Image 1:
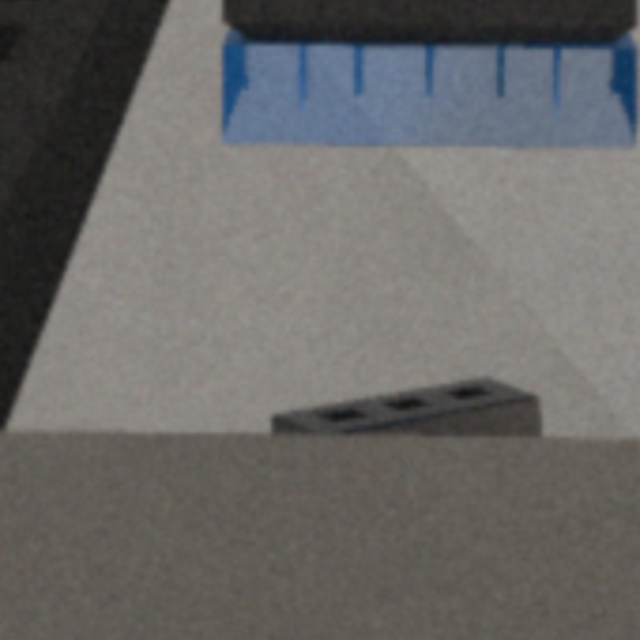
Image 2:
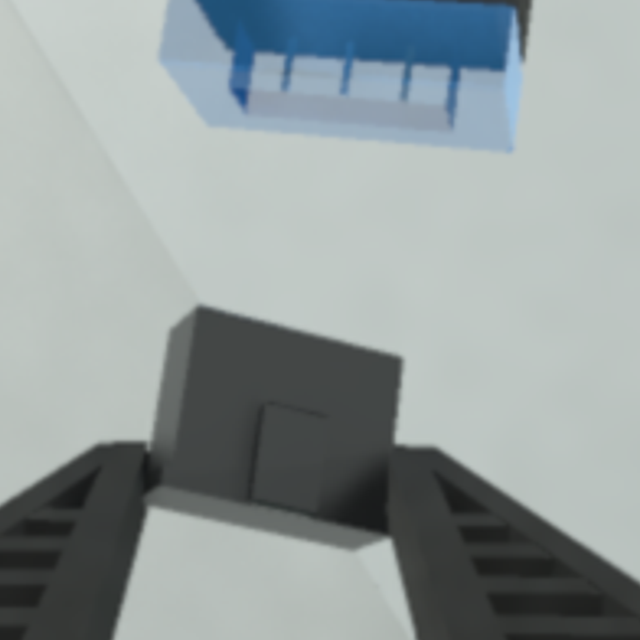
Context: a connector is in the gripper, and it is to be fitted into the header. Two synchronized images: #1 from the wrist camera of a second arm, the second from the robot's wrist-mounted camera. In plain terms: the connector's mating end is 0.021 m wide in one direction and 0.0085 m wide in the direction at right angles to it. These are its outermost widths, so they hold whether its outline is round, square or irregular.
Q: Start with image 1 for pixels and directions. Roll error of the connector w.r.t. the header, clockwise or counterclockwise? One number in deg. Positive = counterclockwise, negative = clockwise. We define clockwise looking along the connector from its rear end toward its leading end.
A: -30
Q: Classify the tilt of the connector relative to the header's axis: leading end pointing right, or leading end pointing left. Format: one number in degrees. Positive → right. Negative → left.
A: -2
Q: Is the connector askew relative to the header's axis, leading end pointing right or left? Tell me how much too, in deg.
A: Left, 2 degrees
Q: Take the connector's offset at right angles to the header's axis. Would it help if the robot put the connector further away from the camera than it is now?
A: Yes
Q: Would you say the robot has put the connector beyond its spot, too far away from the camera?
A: No
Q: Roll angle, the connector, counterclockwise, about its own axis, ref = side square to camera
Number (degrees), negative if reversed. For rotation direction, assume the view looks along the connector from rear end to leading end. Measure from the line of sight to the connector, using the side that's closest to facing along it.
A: -29
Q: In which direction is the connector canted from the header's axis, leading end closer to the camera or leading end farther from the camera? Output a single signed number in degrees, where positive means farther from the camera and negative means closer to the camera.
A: 10
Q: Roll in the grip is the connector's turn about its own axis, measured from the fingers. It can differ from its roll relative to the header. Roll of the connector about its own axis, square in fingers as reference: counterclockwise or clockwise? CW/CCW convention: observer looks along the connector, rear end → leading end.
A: Clockwise
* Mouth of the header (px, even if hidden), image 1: [429, 112]
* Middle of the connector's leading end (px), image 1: [407, 404]
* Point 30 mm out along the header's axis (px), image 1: [426, 466]
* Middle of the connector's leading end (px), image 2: [286, 341]
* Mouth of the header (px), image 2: [341, 110]
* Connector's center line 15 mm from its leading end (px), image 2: [265, 492]
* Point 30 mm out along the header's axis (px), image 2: [297, 409]
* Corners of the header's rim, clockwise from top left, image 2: [227, 87], [445, 105], [452, 132], [245, 115]
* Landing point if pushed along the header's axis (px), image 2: [321, 102]
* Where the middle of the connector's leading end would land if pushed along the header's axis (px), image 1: [409, 119]
